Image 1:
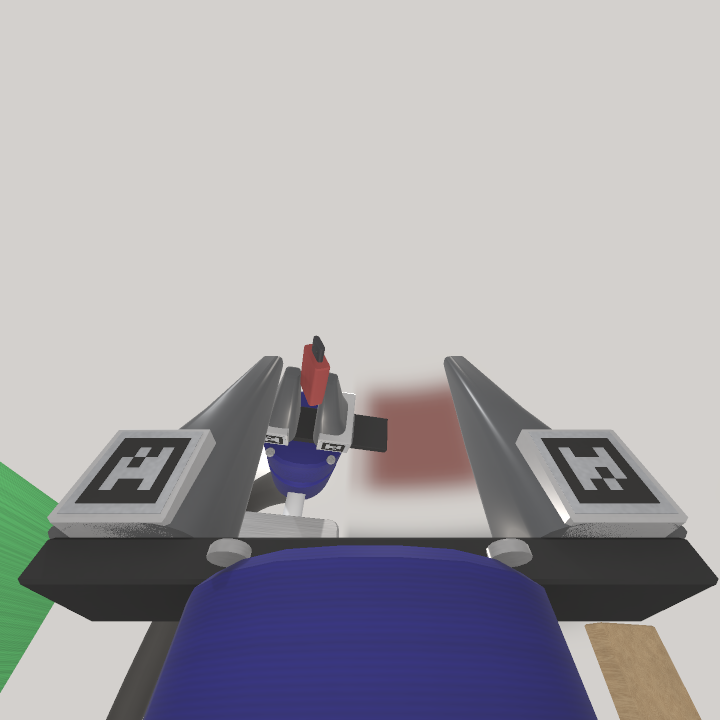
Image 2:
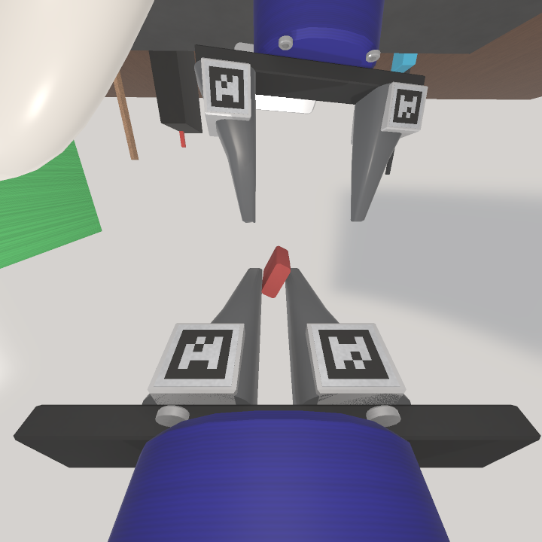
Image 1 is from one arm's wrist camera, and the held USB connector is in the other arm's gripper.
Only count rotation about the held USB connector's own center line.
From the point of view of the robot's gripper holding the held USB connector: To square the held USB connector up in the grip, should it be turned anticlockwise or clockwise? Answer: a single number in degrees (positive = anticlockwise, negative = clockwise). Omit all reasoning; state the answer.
27
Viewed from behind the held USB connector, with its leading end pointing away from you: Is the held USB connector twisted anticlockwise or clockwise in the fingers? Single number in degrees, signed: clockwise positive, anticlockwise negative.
27
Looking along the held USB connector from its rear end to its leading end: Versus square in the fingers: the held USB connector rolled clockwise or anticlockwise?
Clockwise
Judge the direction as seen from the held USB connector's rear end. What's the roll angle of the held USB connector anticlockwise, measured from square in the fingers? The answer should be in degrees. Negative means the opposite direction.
-27
